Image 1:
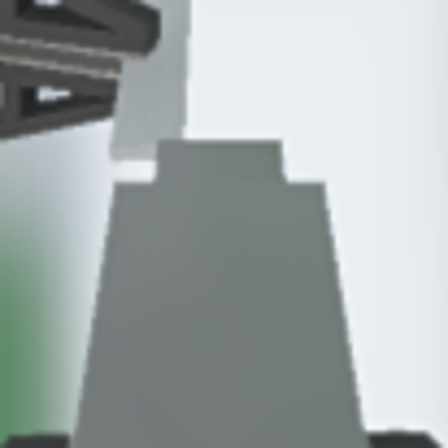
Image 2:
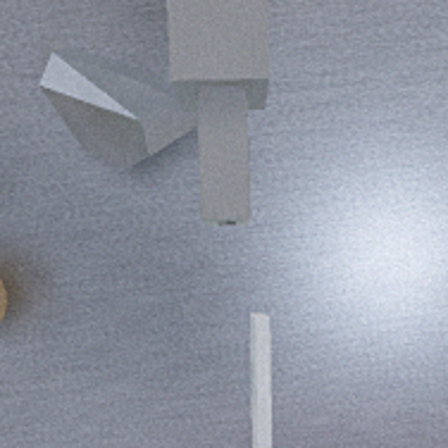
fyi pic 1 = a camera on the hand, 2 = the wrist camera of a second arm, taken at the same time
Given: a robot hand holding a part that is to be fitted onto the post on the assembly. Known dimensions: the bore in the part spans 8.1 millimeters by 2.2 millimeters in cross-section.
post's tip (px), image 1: (146, 153)
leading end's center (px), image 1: (219, 165)
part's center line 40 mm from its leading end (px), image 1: (220, 406)
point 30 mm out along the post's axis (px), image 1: (130, 304)
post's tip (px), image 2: (259, 315)
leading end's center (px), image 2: (227, 223)
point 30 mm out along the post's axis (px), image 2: (253, 36)
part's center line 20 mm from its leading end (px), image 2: (220, 49)
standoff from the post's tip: 10.6 mm
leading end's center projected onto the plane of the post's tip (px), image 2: (229, 312)
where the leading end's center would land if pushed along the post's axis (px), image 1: (219, 121)
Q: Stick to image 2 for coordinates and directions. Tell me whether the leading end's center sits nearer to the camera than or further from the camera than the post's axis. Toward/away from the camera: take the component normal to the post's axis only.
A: further
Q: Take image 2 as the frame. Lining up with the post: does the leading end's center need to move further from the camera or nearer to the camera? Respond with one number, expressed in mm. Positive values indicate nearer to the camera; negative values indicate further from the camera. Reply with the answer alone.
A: 7.3
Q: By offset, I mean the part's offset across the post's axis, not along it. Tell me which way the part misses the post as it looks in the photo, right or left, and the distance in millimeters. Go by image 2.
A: Left, 3.5 millimeters
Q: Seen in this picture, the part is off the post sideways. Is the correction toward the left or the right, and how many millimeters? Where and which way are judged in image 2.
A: Toward the right, 3.5 mm
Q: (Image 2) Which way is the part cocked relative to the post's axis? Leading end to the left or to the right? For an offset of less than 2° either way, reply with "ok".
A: ok
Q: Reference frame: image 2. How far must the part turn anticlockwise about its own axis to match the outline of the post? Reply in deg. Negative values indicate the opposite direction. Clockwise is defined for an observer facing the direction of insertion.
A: 4
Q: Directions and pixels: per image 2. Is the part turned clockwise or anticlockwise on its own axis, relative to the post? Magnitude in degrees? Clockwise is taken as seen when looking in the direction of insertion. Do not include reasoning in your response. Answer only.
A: clockwise, 4°
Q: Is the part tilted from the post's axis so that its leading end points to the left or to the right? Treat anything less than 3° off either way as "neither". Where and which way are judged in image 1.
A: neither
